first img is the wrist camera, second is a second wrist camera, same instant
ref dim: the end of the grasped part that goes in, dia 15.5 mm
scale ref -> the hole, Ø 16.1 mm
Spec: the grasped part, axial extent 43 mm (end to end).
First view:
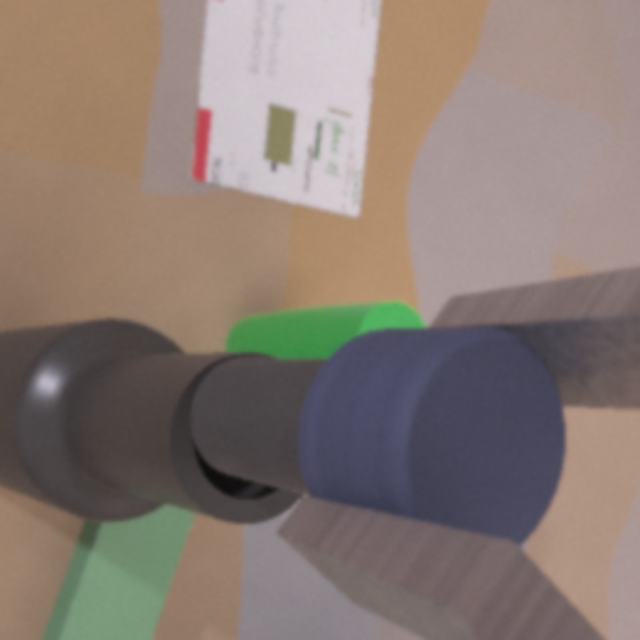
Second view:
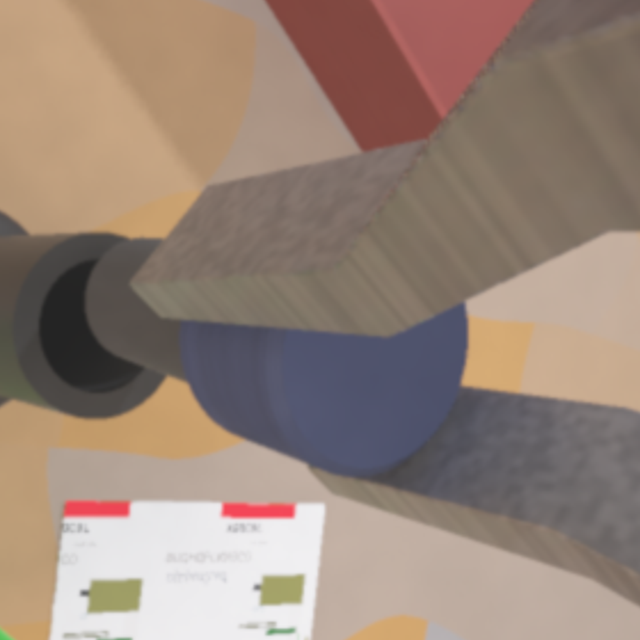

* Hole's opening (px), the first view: (250, 438)
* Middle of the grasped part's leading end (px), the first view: (242, 417)
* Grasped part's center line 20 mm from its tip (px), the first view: (338, 429)
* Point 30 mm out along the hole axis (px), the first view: (382, 456)
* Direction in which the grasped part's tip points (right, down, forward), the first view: [-0.58, -0.09, 0.81]
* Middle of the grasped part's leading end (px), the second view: (141, 299)
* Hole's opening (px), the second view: (100, 326)
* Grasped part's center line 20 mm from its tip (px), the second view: (232, 319)
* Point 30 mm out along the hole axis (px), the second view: (243, 342)
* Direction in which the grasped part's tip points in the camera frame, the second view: [-0.49, -0.14, 0.86]
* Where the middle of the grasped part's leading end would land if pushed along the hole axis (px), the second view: (123, 297)
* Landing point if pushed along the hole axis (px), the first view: (226, 415)
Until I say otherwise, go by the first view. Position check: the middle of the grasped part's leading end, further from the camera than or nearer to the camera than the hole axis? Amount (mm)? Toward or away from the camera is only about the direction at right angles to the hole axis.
4 mm nearer
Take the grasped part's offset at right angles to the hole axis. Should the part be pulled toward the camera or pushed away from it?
pushed
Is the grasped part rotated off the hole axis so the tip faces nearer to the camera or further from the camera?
Nearer
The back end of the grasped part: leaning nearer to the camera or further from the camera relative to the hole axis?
Further
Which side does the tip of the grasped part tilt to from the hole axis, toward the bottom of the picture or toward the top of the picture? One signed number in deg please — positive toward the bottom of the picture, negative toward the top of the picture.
-1
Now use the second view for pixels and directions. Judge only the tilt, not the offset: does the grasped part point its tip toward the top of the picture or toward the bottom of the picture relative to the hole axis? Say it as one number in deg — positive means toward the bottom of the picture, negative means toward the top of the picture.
-4
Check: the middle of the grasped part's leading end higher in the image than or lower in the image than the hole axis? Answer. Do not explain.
Higher
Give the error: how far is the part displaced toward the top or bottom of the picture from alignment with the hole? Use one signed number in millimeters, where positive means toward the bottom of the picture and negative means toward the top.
-4 mm
